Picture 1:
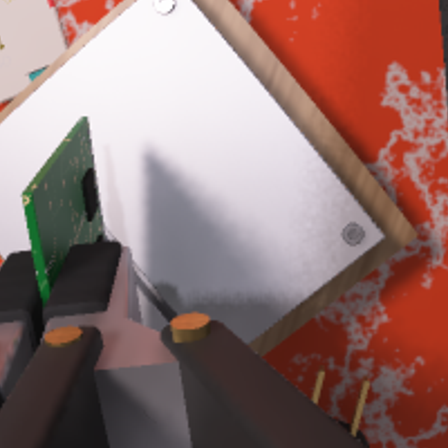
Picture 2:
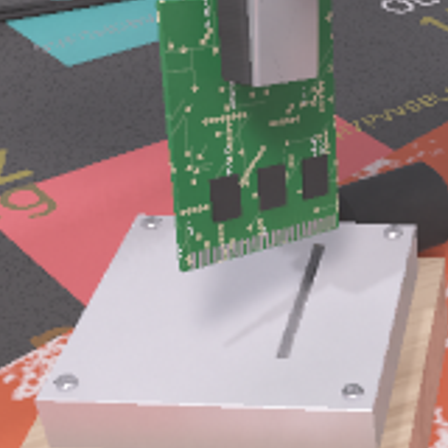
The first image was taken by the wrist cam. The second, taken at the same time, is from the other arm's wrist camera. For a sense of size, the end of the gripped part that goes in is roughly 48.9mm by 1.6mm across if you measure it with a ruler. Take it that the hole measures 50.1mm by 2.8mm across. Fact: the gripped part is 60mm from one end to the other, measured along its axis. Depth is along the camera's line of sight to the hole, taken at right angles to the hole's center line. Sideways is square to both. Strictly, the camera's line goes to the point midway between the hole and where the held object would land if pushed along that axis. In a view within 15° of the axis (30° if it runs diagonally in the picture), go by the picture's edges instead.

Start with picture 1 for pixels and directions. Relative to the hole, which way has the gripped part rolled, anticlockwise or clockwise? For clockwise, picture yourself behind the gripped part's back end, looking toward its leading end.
Clockwise

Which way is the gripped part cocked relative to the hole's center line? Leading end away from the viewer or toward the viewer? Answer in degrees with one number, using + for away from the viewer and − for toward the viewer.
4

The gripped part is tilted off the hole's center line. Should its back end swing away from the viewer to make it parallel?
Yes

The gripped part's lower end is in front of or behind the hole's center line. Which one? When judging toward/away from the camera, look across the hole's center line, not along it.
In front

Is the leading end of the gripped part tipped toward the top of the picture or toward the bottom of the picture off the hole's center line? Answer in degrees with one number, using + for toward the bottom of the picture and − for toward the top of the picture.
-15

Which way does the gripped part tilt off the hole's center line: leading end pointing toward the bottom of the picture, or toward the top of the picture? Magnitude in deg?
Up, 15 degrees

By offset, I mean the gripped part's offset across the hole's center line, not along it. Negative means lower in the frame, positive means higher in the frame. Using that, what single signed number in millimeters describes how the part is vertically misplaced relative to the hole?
+6.8 mm

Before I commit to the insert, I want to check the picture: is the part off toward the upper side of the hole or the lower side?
It's off toward the upper side in the picture.

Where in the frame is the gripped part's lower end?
[100, 227]

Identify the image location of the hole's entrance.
[117, 252]

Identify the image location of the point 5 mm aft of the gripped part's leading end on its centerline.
[98, 234]

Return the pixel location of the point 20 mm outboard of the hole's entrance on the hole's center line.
[93, 264]

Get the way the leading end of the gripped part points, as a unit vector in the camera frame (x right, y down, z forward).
[-0.10, -0.39, 0.92]

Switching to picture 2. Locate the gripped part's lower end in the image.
[264, 248]

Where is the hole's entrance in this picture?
[301, 297]

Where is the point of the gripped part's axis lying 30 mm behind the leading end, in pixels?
[256, 125]

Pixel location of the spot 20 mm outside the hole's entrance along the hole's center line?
[292, 231]

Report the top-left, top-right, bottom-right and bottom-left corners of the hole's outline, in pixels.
[313, 244], [324, 245], [287, 357], [275, 357]

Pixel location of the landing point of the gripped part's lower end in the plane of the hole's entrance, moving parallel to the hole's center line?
[273, 309]

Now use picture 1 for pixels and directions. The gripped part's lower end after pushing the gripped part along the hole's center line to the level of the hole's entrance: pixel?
[121, 219]
